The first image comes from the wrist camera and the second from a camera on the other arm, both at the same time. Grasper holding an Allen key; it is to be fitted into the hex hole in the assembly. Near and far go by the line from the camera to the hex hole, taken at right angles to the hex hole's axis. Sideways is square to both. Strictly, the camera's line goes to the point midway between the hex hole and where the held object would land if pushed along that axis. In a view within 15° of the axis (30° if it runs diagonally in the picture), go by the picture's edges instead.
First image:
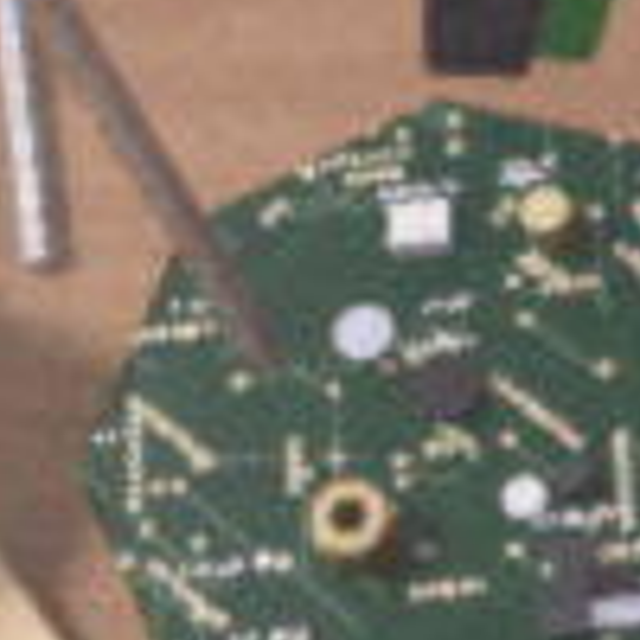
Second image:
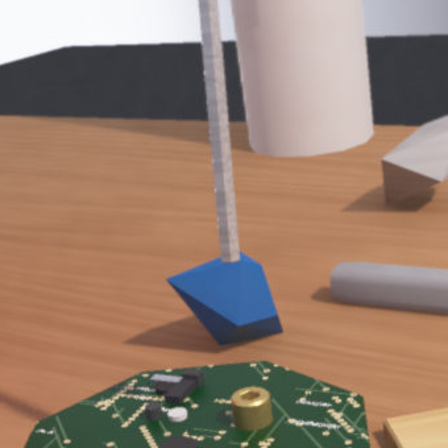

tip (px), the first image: [269, 359]
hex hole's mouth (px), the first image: [348, 515]
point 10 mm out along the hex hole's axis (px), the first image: [324, 469]
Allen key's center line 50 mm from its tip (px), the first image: [107, 100]
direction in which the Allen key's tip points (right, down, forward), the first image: [0.24, 0.26, 0.94]
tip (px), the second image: [230, 260]
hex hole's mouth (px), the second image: [249, 395]
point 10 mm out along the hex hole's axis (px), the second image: [243, 346]
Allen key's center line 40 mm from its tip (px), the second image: [210, 25]
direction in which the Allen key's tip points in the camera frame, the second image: [0.08, 0.96, 0.27]
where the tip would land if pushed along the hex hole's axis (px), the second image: [249, 400]
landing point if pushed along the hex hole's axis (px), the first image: [338, 495]
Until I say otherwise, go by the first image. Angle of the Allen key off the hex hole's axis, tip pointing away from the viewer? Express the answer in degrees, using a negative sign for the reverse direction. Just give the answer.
6
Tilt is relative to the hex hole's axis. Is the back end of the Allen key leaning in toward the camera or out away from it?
toward
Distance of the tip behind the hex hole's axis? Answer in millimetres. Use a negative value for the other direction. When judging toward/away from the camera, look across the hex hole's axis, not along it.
2.1
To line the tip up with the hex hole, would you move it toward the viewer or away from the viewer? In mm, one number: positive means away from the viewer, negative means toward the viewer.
-2.1
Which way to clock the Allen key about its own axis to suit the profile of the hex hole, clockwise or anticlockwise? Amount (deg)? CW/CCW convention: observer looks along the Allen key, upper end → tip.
Unclear from this view: probably between 22° clockwise and 11° anticlockwise. I'd look again from closer, or from another side.
